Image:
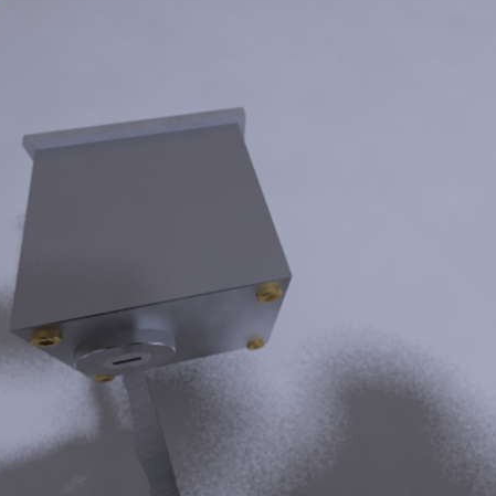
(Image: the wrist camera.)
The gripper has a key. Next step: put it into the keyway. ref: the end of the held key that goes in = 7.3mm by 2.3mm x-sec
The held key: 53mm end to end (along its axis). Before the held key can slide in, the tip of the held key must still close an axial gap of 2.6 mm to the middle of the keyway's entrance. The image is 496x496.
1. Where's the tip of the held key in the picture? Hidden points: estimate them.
(129, 368)

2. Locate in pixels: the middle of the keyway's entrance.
(127, 360)

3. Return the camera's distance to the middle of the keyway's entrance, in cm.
10.2 cm

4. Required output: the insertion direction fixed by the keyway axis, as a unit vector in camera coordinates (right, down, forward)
[-0.21, -0.82, 0.53]

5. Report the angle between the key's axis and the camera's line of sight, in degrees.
74

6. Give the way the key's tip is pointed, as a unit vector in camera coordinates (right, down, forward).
[-0.40, -0.78, 0.49]

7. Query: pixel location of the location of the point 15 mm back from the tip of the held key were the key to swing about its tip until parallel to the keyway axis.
(132, 430)

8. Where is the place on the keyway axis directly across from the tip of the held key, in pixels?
(127, 370)

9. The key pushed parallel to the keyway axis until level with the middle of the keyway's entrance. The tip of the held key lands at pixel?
(128, 358)

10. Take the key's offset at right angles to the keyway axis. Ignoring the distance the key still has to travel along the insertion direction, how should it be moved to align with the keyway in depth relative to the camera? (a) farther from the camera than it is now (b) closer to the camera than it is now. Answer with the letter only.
a

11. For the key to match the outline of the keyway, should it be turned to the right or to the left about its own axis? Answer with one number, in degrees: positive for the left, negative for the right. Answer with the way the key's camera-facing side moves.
0

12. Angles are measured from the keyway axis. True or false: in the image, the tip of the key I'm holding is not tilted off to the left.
False

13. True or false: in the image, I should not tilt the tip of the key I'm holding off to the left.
True
